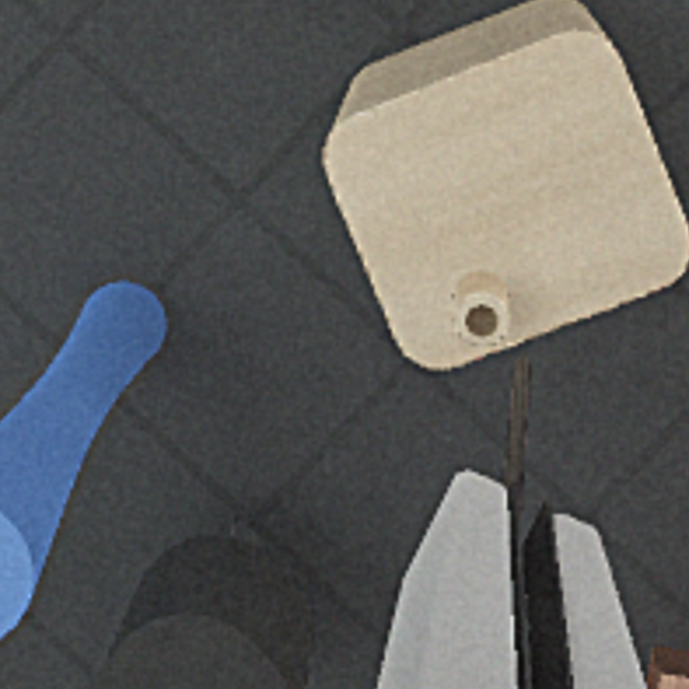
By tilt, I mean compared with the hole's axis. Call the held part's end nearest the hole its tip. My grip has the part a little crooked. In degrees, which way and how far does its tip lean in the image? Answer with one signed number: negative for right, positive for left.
-5.2°

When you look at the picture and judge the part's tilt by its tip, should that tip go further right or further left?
The tip should go further left.

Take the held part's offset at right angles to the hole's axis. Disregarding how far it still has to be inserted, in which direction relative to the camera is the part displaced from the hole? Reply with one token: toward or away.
away

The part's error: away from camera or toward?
Away from the camera.

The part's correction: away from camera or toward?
Toward the camera.

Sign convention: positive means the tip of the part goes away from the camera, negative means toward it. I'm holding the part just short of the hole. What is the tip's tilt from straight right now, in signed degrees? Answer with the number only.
2.5

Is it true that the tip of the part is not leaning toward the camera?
Yes

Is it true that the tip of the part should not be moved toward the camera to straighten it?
No

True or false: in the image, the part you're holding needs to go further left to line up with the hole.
True

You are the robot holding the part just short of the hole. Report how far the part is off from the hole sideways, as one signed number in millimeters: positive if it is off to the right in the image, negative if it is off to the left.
+5.9 mm
